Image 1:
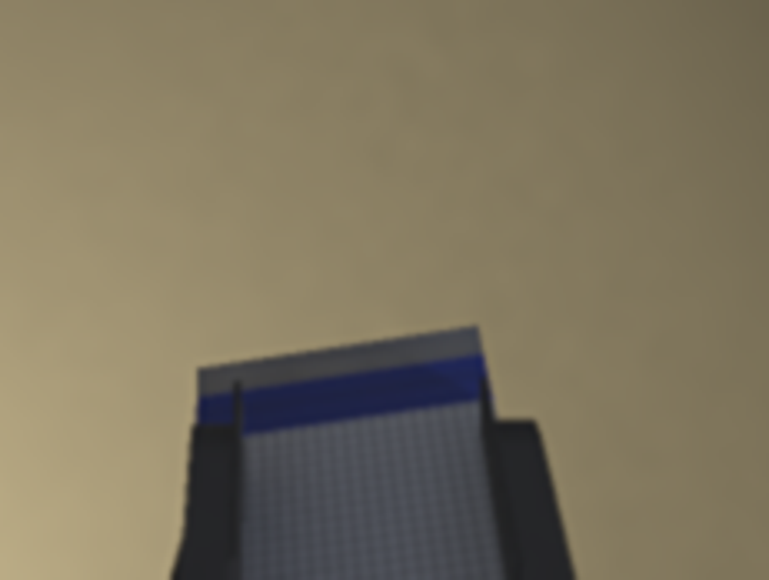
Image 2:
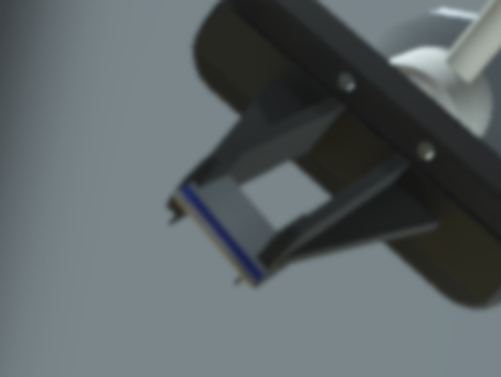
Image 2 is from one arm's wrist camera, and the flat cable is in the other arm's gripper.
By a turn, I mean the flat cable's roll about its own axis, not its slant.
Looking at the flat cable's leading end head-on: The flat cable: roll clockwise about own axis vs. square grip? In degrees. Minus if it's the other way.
8.7
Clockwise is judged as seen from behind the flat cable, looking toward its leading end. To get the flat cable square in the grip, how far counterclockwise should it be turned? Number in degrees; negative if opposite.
-8.7
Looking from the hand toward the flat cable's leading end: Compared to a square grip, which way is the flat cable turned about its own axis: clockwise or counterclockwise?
counterclockwise
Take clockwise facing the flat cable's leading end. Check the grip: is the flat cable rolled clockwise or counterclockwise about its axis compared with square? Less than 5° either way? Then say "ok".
clockwise
